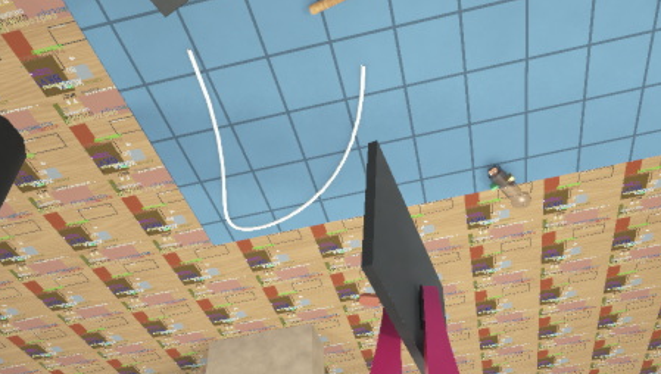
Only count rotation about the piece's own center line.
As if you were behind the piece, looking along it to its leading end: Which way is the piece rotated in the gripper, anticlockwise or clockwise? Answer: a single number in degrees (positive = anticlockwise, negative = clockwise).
+23

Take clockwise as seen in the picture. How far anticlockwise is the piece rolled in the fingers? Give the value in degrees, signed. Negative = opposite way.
+23

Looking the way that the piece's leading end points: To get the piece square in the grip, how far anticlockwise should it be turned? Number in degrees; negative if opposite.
-23

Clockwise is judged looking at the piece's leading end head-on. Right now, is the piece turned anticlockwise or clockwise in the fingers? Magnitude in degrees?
23° clockwise
